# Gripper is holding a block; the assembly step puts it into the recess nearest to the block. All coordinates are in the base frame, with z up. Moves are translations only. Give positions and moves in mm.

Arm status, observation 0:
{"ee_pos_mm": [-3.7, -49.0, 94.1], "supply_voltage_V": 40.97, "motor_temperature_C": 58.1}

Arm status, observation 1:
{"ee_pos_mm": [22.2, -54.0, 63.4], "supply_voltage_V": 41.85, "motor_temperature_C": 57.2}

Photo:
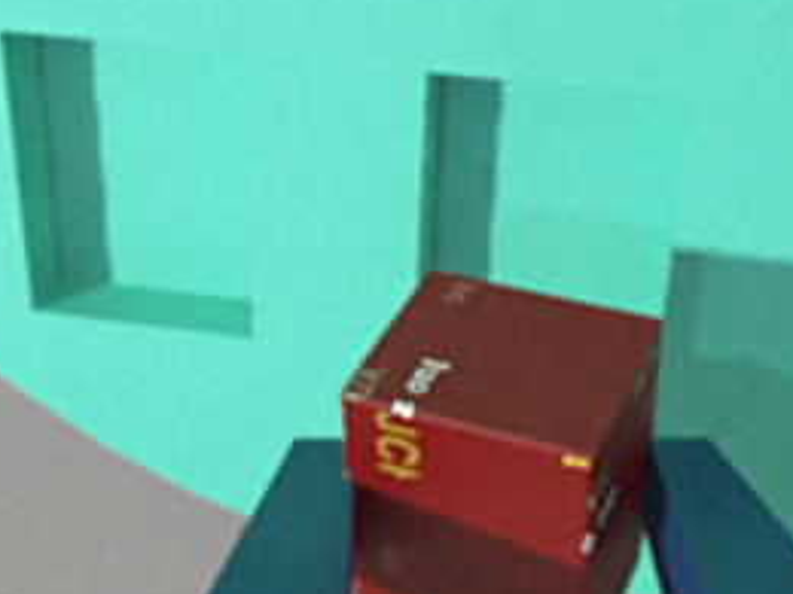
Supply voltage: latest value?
41.85 V
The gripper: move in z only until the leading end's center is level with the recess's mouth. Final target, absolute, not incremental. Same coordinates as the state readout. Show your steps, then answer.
Now at [22.2, -54.0, 63.4]
Move by [0.0, 0.0, -26.8]
x: 22.2 + 0.0 = 22.2
y: -54.0 + 0.0 = -54.0
z: 63.4 - 26.8 = 36.6
=> [22.2, -54.0, 36.6]
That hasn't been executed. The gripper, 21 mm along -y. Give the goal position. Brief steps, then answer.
Now at [22.2, -54.0, 63.4]
Move by [0.0, -21.0, 0.0]
x: 22.2 + 0.0 = 22.2
y: -54.0 - 21.0 = -75.0
z: 63.4 + 0.0 = 63.4
=> [22.2, -75.0, 63.4]
